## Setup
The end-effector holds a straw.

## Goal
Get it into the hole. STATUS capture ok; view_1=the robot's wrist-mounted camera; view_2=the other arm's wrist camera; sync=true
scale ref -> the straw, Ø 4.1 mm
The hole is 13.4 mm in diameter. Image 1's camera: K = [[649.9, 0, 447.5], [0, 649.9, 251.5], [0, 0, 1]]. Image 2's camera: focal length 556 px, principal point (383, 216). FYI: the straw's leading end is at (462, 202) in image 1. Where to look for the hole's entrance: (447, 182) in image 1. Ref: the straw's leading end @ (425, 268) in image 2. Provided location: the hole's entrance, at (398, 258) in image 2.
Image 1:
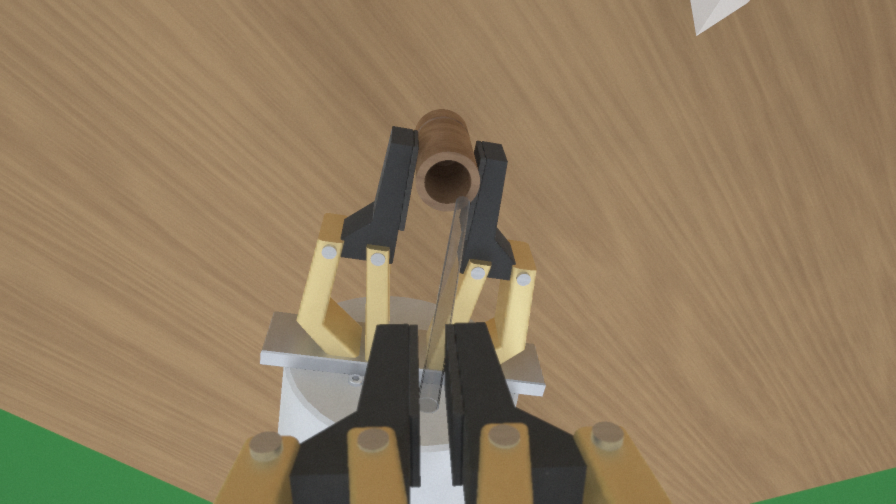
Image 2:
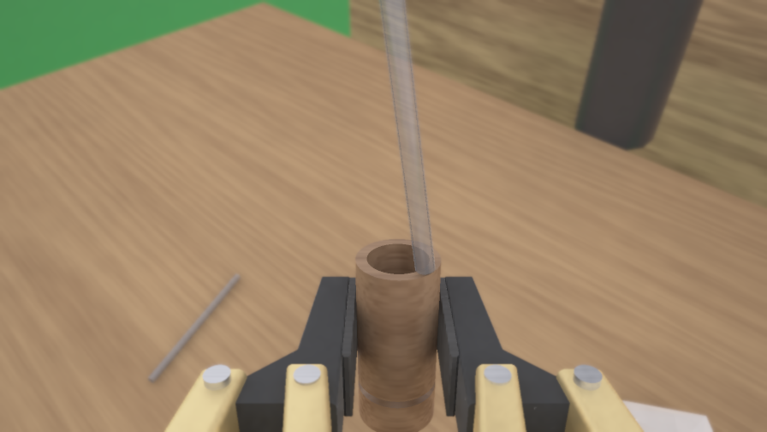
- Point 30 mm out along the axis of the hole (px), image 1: (454, 229)
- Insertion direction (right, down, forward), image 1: [-0.05, -0.48, 0.88]
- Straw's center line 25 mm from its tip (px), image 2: (411, 156)
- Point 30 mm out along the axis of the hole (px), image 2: (399, 119)
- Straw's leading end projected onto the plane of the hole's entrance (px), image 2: (425, 270)
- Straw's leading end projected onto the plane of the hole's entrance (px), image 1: (462, 201)

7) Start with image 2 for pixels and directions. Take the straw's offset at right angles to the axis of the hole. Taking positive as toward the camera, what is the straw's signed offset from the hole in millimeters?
+5 mm

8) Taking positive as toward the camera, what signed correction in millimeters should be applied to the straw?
-5 mm

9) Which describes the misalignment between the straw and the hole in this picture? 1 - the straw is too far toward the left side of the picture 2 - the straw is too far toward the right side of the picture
2

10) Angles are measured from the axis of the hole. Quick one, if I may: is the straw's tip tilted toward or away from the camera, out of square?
Away

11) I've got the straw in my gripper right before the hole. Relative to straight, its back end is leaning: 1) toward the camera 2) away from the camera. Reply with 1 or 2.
1

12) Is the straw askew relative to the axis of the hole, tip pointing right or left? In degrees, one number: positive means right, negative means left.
8

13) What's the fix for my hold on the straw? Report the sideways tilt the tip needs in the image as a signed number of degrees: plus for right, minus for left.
-8°

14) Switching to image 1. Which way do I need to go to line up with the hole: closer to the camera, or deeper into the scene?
Closer to the camera.
